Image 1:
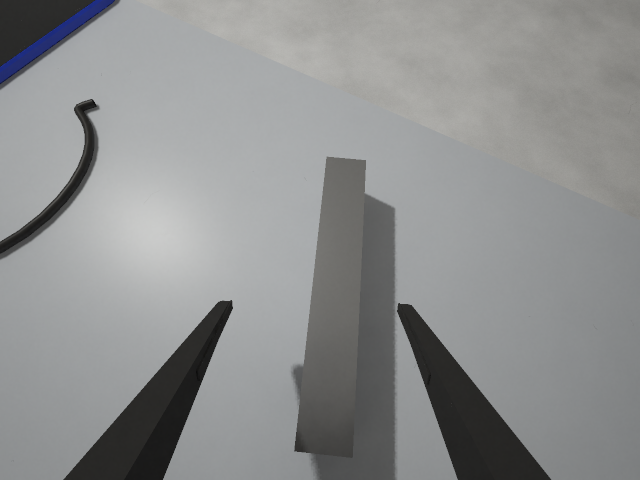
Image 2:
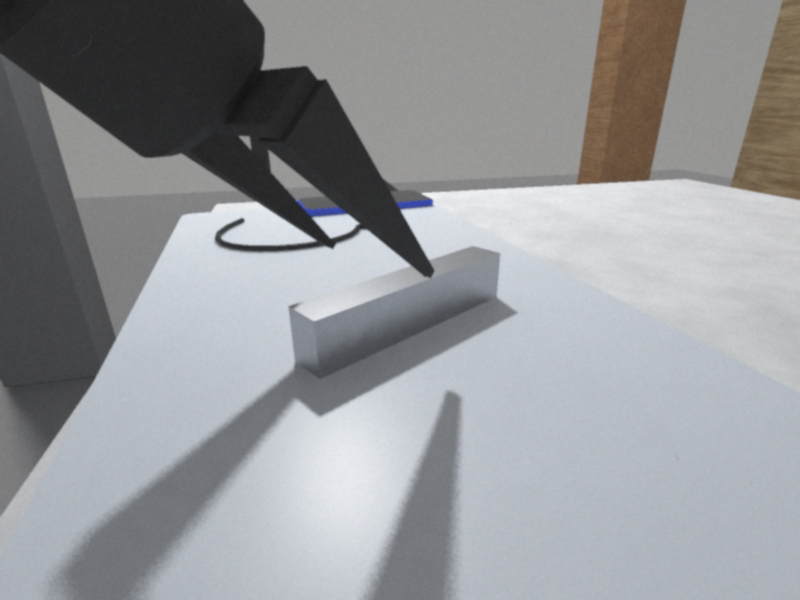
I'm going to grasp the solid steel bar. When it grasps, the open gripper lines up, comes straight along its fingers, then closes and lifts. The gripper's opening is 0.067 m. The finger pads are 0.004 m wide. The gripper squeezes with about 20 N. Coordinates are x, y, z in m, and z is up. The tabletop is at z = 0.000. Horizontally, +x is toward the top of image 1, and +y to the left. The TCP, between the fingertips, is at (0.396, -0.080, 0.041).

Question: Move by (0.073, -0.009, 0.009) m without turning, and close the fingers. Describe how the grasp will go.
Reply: The fingers miss it, and close on air.

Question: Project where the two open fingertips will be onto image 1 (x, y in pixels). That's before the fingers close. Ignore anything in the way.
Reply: (264, 146) and (405, 150)

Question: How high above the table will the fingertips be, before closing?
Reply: 0.050 m
